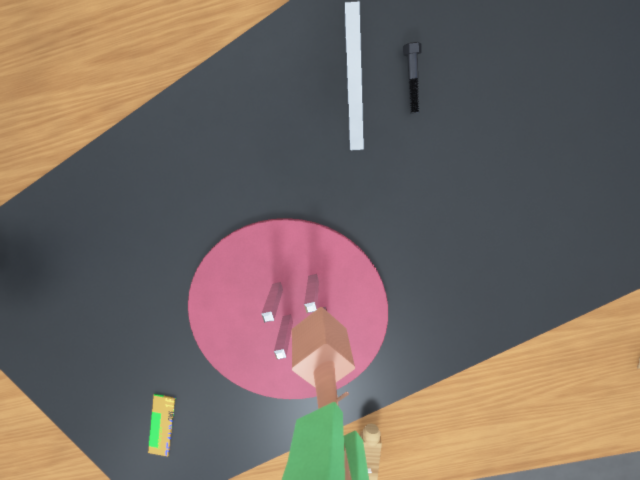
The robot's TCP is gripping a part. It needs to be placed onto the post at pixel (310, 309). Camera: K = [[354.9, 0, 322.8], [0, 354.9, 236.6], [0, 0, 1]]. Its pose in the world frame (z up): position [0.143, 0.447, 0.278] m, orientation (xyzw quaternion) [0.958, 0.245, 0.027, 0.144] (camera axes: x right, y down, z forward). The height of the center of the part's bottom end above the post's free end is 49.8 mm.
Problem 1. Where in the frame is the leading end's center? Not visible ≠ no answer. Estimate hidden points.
x=319, y=329
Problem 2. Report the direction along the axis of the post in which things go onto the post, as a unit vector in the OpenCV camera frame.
[0.02, -0.29, 0.96]
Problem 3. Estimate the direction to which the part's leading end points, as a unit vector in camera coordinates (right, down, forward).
[-0.09, -0.42, 0.90]
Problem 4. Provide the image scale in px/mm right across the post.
1.7
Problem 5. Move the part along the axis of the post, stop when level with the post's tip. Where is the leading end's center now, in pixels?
x=321, y=282
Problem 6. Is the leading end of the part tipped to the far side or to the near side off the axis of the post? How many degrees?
near side, 8°
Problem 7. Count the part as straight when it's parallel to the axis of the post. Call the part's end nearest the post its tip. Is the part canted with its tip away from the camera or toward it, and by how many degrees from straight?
Tip toward the camera, 8°
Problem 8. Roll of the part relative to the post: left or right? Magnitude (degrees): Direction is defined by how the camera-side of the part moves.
left, 28°
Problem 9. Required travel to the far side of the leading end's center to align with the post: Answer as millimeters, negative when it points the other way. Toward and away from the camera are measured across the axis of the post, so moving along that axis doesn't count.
17
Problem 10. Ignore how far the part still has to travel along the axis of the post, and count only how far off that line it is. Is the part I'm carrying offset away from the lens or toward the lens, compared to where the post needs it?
It's offset toward the lens.
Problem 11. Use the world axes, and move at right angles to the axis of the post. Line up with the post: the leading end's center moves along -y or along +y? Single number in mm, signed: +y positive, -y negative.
-18
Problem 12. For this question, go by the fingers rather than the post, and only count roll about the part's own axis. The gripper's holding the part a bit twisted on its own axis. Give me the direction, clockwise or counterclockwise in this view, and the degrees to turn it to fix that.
Clockwise, 11°
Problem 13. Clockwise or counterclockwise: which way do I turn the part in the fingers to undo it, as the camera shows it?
clockwise
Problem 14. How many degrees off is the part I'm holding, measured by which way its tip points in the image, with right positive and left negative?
-7°
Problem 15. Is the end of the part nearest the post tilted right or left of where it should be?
left
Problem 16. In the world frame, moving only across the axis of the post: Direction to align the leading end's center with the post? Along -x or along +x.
+x
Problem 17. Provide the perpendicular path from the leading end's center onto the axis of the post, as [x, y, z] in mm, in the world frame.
[2.1, -18.1, 0.0]
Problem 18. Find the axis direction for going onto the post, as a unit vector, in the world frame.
[0.00, 0.00, -1.00]
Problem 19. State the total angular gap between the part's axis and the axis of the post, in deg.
10°
